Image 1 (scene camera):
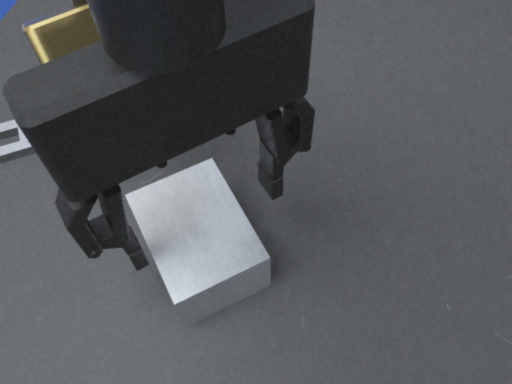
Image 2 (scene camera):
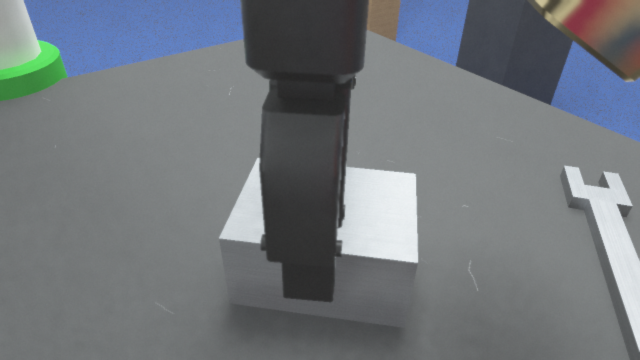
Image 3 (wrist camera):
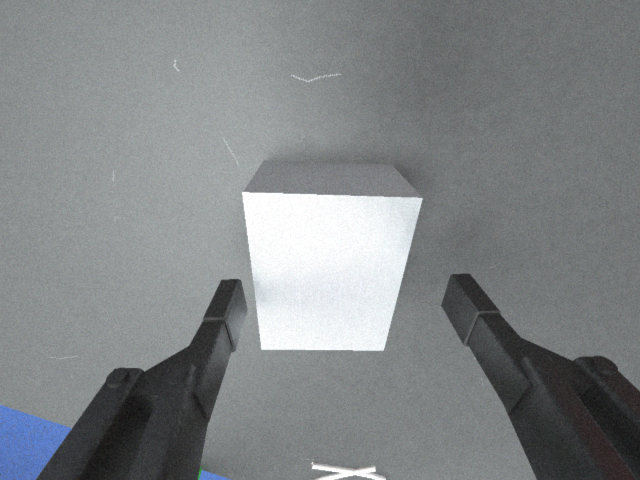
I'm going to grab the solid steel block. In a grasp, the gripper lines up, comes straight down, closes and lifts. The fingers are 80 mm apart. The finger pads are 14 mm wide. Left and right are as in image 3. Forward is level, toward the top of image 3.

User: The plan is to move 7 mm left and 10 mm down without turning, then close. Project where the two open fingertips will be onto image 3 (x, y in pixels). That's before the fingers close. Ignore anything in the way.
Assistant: [233, 279] and [419, 274]

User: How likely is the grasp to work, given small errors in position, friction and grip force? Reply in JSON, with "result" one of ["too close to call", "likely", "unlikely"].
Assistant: {"result": "too close to call"}
